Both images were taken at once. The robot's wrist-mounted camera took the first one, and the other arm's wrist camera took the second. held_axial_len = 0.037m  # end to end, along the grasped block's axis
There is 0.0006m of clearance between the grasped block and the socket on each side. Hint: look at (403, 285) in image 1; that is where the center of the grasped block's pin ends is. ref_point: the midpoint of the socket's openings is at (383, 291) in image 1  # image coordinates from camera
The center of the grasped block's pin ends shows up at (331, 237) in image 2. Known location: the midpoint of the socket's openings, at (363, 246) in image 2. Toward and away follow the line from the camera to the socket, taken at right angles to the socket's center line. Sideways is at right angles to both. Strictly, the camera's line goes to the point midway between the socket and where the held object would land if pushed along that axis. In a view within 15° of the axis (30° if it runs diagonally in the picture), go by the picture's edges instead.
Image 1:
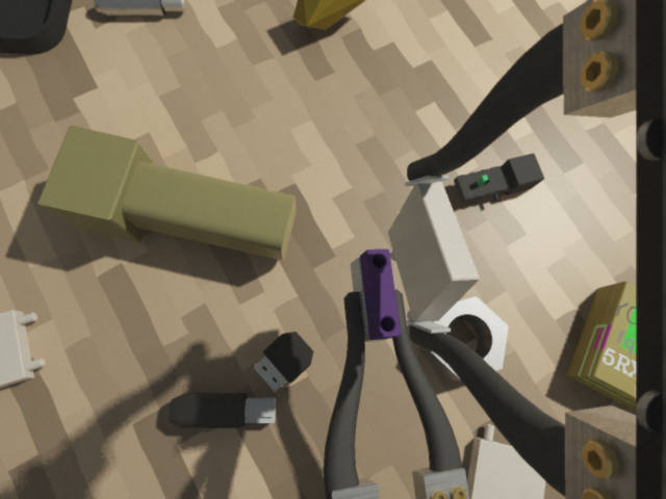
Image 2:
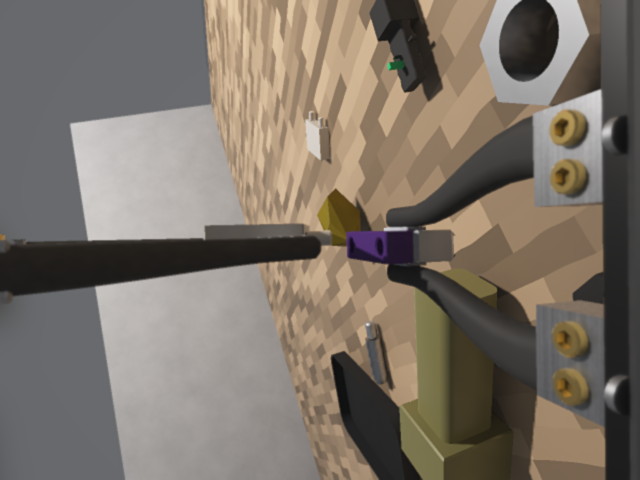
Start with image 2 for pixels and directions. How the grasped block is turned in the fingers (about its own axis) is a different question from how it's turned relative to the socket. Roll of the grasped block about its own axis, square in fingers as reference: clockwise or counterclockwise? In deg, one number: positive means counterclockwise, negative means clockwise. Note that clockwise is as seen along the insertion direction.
0
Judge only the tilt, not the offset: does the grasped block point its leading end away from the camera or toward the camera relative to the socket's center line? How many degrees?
Toward, 17 degrees
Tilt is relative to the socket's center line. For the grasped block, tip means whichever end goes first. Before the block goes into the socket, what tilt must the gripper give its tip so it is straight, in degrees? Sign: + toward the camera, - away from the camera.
-17°
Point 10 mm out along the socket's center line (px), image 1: (393, 286)
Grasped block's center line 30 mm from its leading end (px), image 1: (437, 239)
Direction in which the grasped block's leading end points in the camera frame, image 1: [-0.21, 0.54, 0.81]
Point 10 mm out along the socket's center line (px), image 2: (335, 247)
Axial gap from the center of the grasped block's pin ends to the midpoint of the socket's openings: 11.1 mm
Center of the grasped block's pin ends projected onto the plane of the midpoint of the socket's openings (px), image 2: (363, 236)
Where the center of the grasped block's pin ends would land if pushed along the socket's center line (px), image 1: (391, 291)
